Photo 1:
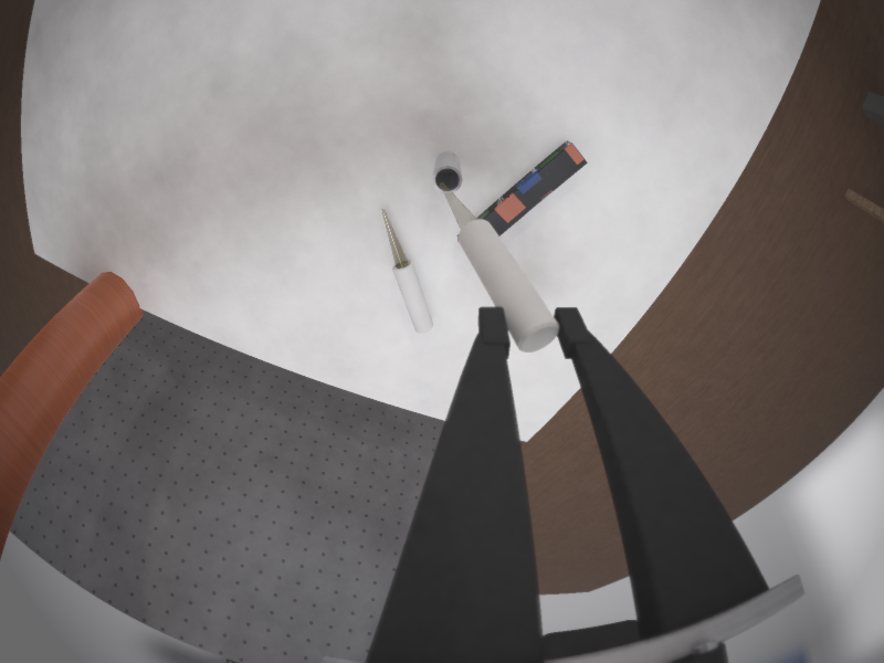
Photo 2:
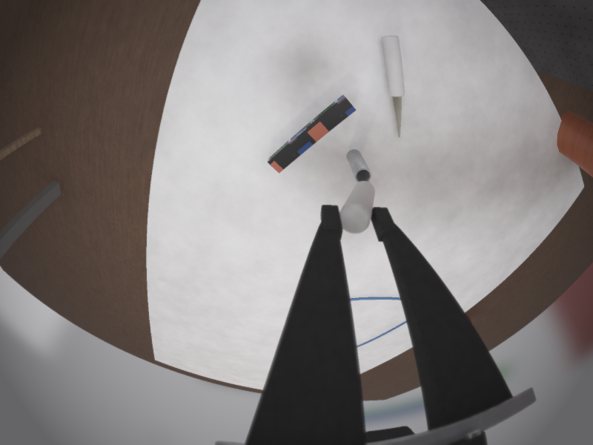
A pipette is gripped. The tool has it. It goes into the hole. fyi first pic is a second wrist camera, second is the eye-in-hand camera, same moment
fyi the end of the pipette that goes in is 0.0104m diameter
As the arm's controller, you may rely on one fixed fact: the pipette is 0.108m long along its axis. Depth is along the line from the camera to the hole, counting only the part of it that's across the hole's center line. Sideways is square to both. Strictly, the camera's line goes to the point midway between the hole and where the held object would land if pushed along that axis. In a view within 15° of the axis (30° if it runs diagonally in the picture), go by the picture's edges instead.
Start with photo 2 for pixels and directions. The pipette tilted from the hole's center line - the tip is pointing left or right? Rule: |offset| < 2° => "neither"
Right
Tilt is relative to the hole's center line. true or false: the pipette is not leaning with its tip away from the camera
false
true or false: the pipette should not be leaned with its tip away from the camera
true
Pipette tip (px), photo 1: x=441, y=183
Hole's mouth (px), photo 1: x=447, y=180
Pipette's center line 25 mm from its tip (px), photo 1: x=457, y=208
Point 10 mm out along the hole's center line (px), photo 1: x=447, y=184
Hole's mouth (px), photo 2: x=363, y=176
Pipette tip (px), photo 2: x=368, y=180
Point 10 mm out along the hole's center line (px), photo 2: x=365, y=181
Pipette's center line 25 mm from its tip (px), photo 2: x=366, y=185
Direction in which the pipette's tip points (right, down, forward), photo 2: [0.35, -0.32, 0.88]
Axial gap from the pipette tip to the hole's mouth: 8 mm
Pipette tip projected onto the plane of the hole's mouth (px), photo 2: x=366, y=176
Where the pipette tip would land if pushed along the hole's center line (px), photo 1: x=441, y=180
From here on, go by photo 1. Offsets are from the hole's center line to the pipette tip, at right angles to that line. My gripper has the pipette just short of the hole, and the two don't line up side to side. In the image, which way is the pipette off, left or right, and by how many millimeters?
Left, 3 mm
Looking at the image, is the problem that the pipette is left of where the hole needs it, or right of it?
It's left of it.
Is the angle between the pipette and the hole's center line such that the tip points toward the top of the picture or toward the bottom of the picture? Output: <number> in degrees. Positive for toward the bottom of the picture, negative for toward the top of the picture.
-14
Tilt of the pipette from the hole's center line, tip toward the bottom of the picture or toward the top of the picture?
Up
